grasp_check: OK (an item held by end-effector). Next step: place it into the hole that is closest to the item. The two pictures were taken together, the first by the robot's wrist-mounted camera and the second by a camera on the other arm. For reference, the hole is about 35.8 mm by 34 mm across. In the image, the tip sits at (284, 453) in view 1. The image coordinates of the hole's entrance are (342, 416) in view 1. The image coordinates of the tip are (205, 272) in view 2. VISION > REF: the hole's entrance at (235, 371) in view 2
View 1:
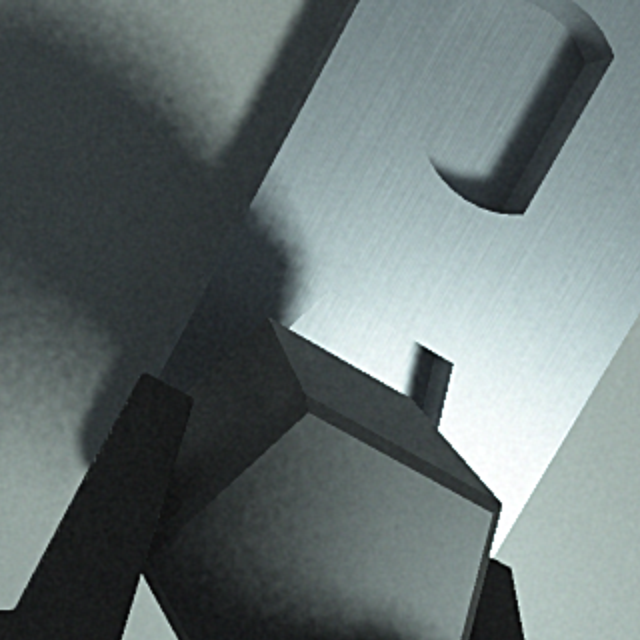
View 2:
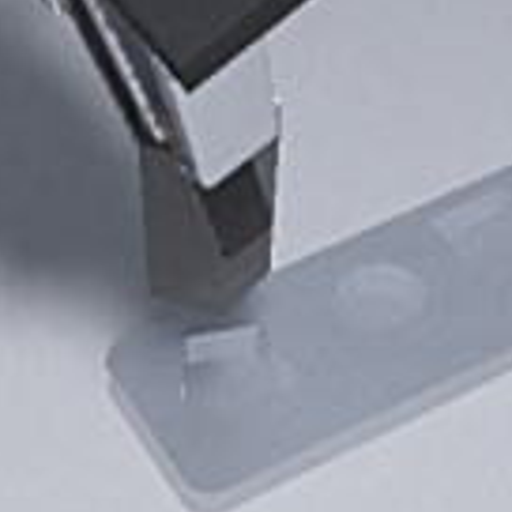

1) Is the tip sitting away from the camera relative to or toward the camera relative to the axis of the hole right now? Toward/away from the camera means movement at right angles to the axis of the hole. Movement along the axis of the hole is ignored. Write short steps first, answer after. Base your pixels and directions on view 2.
View 2: tip at (205, 272), hole at (235, 371)
View 1: tip at (284, 453), hole at (342, 416)
Let g be the gap along the axis, d the offset away from view 2's camera, and s the offset to the right in view 2
s ≈ -10.8 mm
In view 2 it looks 24.8 mm out along the axis: 0.62 g + 0.78 d + 0.02 s = 24.8
In view 1 it looks -1.3 mm out along the axis: 0.25 g - 0.93 d + 0.26 s = -1.3
Solving: g = 31.7 mm, d = 6.9 mm
So: Away
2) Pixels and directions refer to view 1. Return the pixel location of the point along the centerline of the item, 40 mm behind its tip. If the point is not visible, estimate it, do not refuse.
(317, 554)
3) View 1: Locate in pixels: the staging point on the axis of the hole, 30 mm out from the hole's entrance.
(380, 459)
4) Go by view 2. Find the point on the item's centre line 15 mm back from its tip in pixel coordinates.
(205, 229)
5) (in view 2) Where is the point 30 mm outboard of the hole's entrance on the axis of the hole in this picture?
(243, 299)
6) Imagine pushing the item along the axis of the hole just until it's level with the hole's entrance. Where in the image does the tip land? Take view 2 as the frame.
(200, 350)
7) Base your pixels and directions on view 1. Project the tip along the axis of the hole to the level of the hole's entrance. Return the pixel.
(259, 408)
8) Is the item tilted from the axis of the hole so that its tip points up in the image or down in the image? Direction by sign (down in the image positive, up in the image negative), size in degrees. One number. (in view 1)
-1
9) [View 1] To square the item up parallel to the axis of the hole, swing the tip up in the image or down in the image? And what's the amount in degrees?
Down, 1 deg
